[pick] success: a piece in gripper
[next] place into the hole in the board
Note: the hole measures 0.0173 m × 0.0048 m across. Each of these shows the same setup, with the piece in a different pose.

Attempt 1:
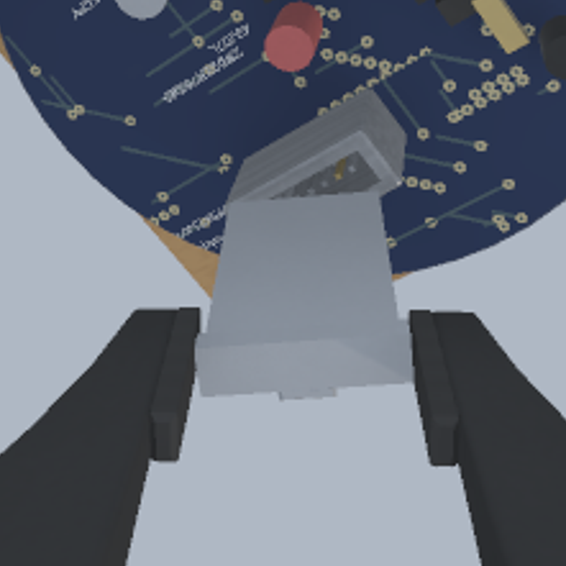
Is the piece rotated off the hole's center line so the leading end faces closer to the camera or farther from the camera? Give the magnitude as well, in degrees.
7° farther
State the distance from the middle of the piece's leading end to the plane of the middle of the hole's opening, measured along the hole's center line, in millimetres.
3.0

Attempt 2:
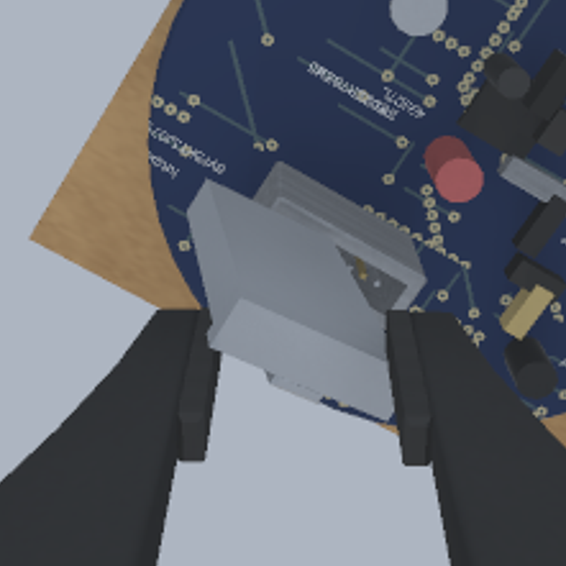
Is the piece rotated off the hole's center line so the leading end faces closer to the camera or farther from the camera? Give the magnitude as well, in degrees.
2° closer
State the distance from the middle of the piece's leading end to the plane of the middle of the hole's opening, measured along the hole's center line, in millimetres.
1.7

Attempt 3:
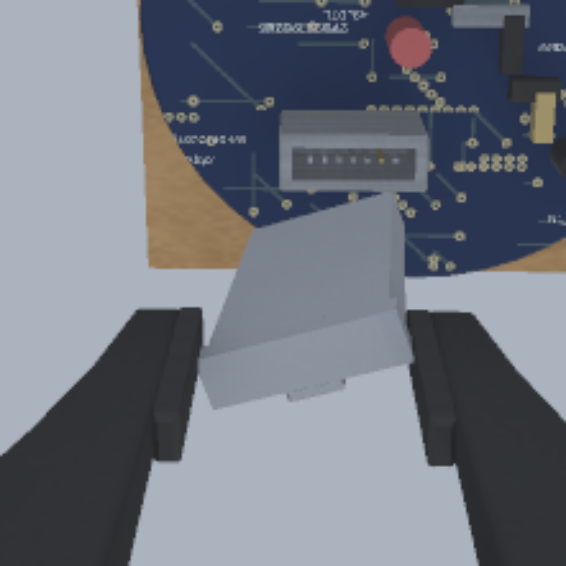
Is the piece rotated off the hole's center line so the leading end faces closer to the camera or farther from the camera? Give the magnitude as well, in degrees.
1° farther
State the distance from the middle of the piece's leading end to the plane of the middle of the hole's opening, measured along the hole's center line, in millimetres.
21.4

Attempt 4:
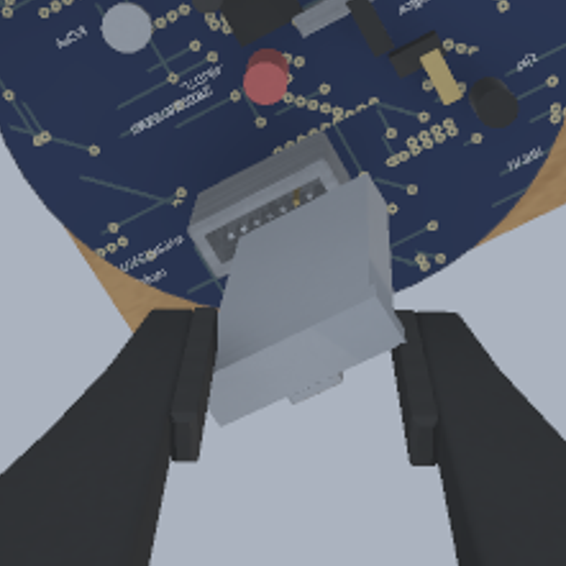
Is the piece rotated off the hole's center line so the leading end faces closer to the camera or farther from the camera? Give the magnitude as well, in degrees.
2° closer
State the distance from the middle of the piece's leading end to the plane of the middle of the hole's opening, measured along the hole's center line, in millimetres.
12.7

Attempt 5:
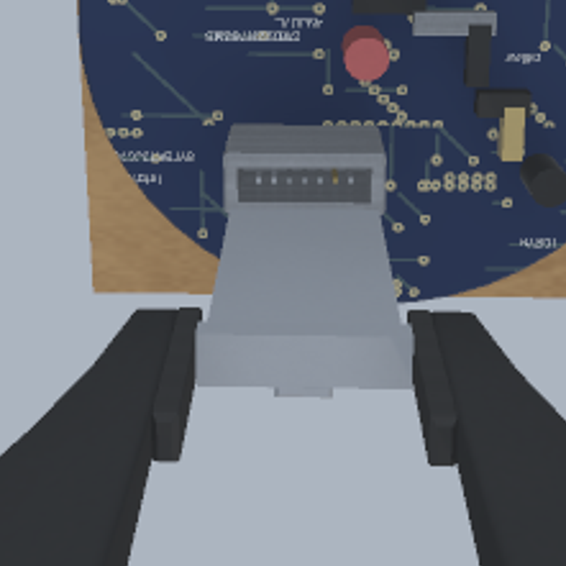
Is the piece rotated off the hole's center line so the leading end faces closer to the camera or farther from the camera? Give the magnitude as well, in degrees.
0°
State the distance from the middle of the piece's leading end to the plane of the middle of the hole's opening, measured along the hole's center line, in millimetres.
11.8

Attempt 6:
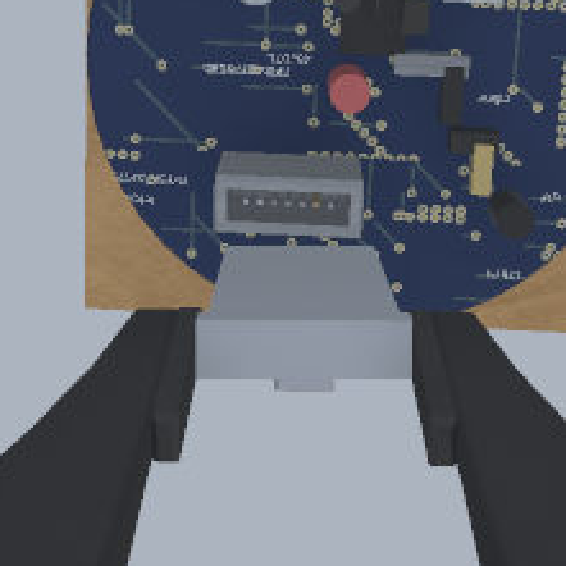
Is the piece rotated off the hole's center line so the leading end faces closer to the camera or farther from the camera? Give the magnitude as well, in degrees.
9° farther
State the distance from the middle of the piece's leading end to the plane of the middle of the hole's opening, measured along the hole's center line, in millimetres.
20.5
